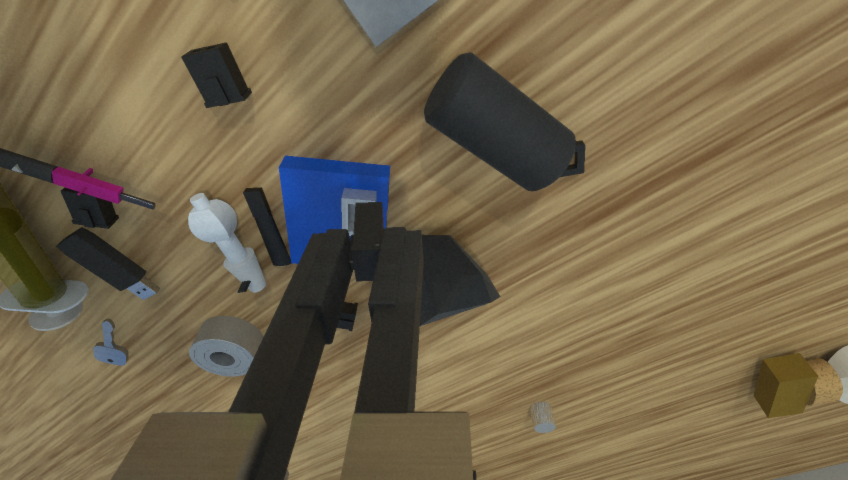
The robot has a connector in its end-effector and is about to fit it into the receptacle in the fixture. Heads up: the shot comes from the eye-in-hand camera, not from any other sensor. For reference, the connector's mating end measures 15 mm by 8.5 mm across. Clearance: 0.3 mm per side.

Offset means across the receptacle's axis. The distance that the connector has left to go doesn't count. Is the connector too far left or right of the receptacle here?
right

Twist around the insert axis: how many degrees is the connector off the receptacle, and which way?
4°, counterclockwise

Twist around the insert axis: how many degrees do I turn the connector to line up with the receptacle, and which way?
4°, clockwise

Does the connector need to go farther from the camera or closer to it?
Farther from the camera, by 33 mm.

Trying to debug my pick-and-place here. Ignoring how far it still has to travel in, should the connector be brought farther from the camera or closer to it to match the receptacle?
Farther

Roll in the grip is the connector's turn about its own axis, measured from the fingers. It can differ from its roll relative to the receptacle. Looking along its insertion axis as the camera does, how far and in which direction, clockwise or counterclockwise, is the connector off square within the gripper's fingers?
It's 6° clockwise off square in the fingers.

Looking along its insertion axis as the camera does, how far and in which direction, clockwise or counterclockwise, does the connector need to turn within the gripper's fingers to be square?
It needs to turn 6° counterclockwise in the fingers.

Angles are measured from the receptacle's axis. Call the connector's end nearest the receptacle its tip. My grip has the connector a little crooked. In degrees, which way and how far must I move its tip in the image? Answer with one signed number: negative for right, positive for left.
-6°

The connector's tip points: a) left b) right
a

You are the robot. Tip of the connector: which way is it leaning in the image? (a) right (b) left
b

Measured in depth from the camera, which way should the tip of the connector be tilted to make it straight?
Away from the camera

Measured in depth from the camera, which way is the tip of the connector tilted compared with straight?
Toward the camera

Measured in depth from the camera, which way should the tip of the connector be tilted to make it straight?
Away from the camera
